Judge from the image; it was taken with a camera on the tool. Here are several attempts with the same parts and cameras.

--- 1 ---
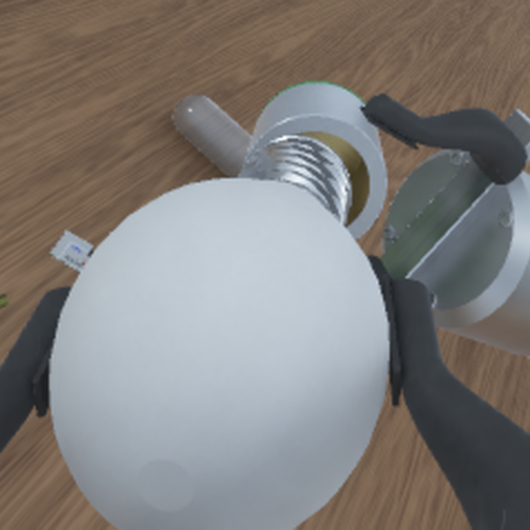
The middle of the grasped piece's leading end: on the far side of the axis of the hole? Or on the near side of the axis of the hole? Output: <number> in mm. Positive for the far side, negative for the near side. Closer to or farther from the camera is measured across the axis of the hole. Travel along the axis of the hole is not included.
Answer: -2
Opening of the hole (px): [314, 185]
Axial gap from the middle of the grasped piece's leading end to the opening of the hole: 4 mm

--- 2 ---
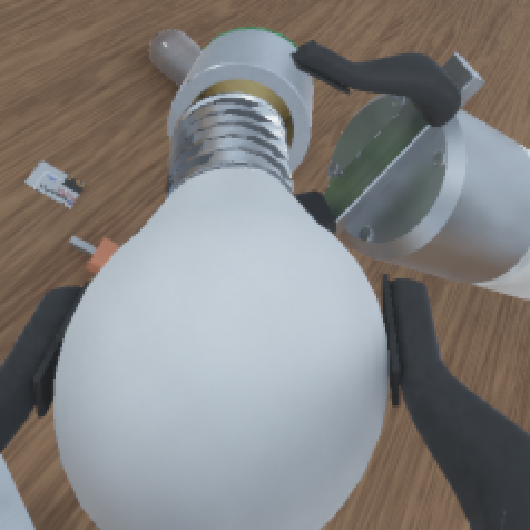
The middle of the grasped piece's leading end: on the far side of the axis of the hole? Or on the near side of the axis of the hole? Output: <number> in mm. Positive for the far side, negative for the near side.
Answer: -5
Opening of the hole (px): [239, 130]
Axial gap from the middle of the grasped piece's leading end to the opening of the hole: 13 mm

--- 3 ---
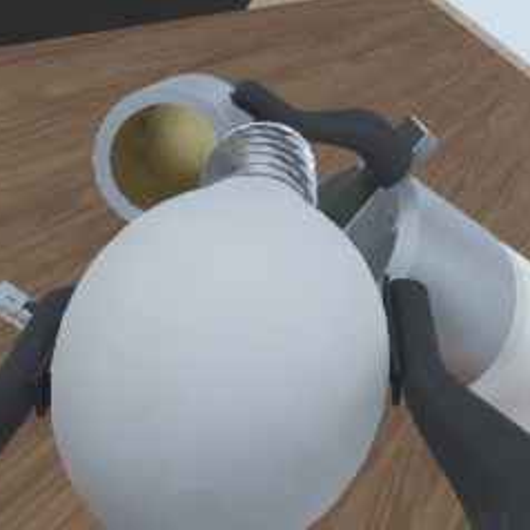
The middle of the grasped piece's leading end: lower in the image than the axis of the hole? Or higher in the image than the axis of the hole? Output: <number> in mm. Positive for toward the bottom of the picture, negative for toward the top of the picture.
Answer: +1
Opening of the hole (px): [165, 159]
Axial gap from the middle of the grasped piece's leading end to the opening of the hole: 5 mm

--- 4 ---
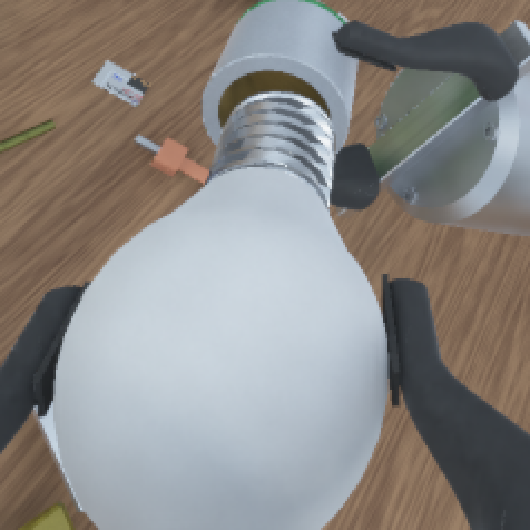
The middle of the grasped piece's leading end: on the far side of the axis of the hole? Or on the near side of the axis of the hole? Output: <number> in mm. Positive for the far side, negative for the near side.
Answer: -1
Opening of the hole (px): [274, 118]
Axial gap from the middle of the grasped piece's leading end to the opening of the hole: 6 mm

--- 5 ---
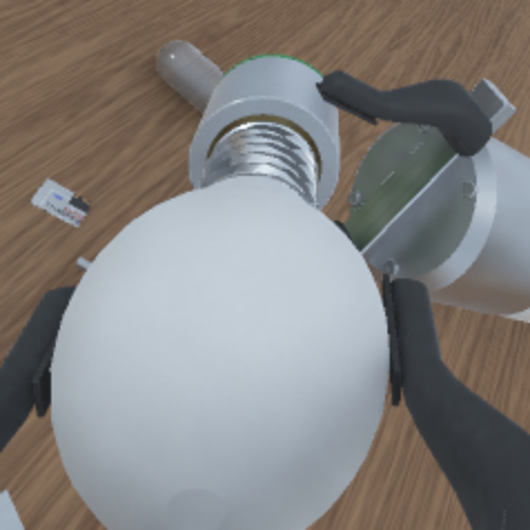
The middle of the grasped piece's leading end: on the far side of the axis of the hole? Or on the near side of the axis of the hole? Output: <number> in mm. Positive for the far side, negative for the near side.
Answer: 0
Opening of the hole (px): [263, 167]
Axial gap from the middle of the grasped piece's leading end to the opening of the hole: 1 mm
